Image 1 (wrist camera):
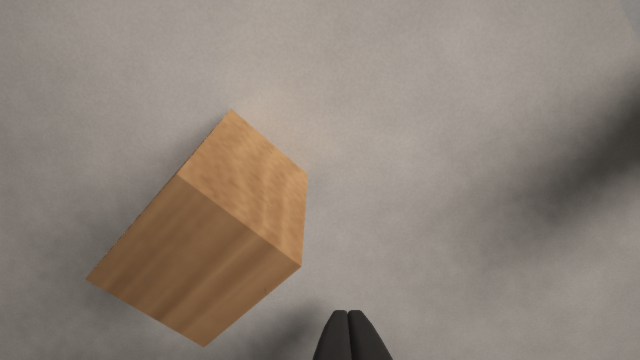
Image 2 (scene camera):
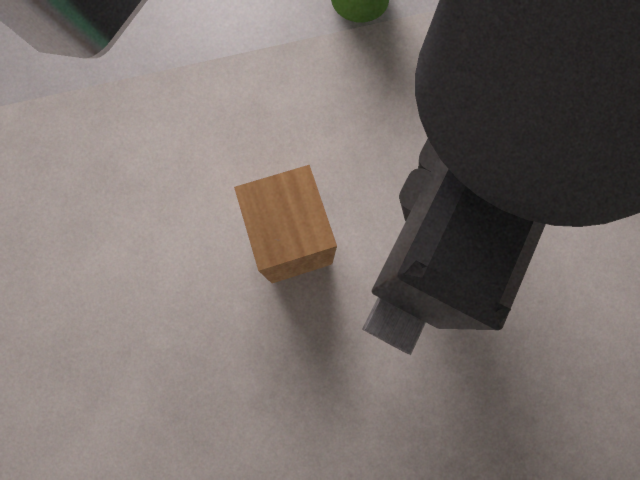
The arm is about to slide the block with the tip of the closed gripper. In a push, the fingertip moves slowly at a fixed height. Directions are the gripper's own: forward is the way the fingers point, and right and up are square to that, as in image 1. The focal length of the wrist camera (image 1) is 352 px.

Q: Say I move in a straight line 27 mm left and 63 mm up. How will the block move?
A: It slides, and turns counterclockwise by about 45° (seen from above).

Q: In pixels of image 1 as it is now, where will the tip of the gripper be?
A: [259, 171]

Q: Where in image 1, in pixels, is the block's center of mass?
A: [218, 216]
